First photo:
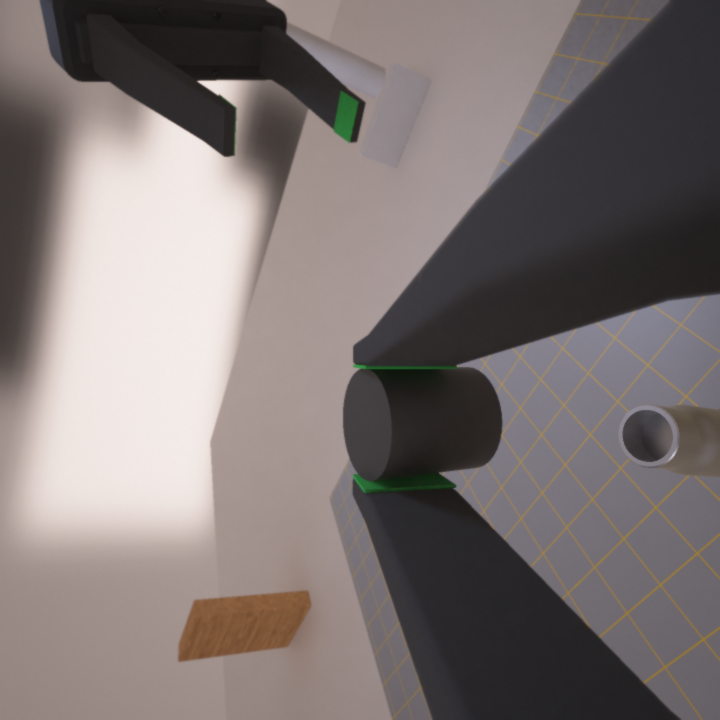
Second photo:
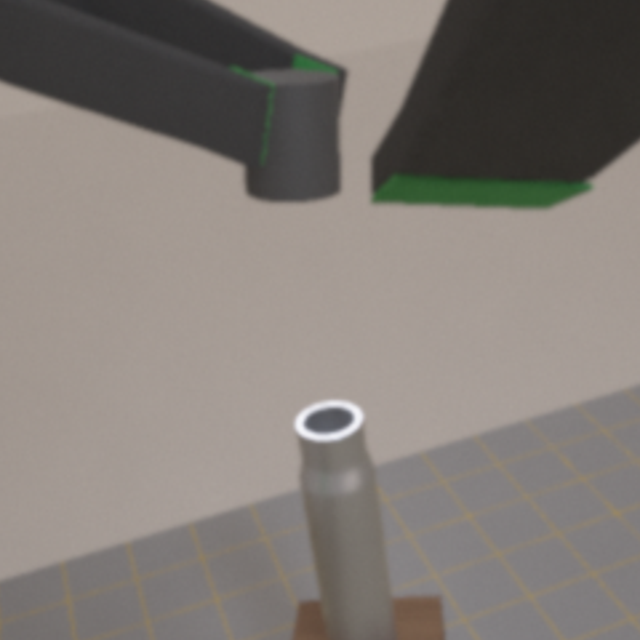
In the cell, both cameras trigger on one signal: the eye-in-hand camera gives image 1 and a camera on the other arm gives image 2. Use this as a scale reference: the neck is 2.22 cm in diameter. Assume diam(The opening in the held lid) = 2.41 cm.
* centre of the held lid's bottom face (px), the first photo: (468, 416)
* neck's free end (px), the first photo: (646, 435)
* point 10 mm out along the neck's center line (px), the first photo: (628, 433)
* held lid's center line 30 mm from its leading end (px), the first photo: (371, 423)
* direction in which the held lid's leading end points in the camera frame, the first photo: [0.90, 0.00, 0.44]
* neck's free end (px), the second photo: (329, 420)
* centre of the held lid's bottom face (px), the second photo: (293, 190)
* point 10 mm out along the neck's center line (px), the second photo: (325, 394)
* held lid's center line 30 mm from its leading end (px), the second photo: (288, 84)
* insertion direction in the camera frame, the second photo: [0.09, 0.86, 0.51]
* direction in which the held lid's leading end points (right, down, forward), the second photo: [0.01, 0.91, 0.41]
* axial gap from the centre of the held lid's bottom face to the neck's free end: 79.3 mm
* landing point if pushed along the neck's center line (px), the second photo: (328, 420)
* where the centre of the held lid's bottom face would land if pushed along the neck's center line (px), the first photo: (646, 435)

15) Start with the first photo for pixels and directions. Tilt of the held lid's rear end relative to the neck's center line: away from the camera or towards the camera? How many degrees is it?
away, 1.3 deg

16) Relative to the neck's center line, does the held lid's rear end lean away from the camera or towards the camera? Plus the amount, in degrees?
away, 1.3 deg

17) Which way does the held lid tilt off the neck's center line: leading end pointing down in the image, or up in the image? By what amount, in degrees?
up, 7.9 deg

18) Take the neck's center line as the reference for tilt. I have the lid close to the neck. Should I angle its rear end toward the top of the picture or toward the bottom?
Top
